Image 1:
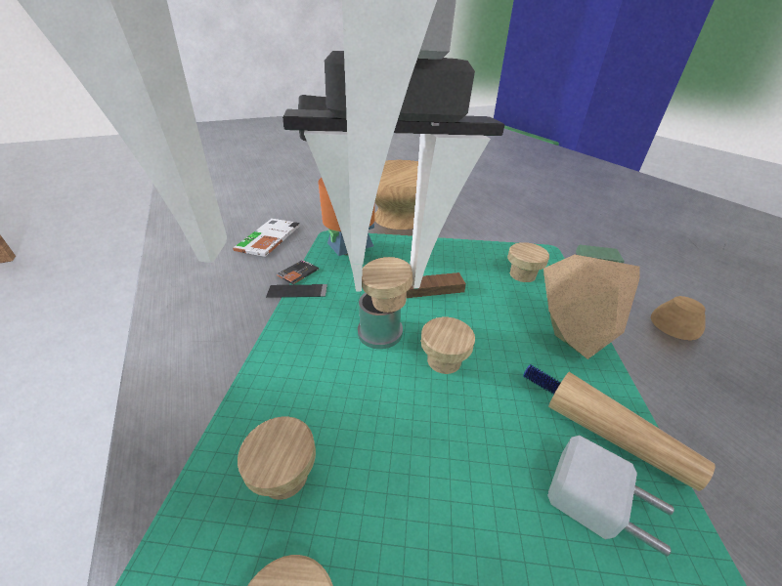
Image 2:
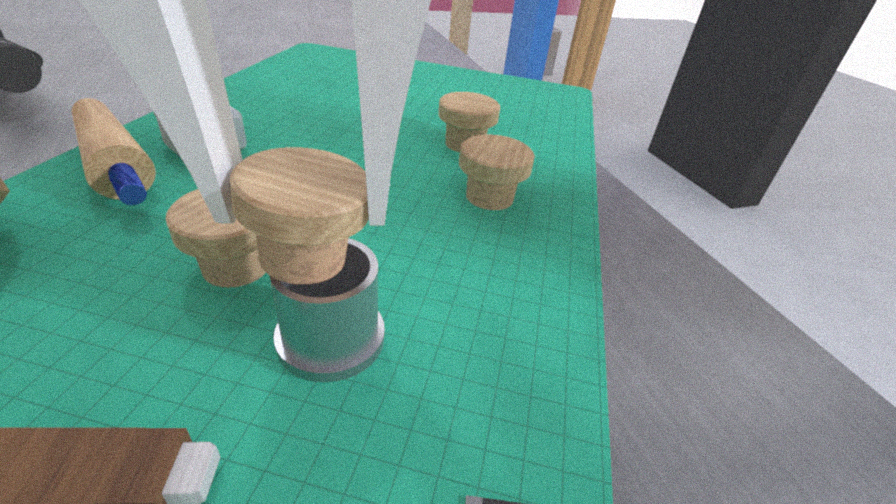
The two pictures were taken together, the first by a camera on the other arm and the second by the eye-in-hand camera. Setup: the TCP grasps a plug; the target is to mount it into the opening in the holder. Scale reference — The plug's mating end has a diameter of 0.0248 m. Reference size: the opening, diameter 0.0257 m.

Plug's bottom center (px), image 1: [389, 300]
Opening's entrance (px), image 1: [380, 301]
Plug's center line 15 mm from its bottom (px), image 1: [387, 284]
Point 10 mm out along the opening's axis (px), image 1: [379, 290]
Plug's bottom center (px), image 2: [302, 257]
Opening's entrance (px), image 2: [324, 266]
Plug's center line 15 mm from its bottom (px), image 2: [304, 212]
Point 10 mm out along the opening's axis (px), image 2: [322, 238]
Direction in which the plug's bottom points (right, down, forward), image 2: [-0.20, 0.79, 0.58]
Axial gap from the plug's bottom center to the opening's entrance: 1.5 mm
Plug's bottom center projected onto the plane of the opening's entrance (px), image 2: [303, 261]
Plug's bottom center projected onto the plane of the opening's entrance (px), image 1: [389, 302]
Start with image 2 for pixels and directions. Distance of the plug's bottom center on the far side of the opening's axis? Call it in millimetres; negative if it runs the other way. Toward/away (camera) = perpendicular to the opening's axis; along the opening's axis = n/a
3.5
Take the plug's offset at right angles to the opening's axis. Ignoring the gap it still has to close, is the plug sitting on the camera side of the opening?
No
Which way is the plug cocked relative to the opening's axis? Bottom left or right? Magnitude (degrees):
6° left
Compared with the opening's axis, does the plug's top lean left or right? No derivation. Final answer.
Right
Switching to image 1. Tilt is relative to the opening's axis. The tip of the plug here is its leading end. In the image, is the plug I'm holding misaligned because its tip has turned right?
Yes
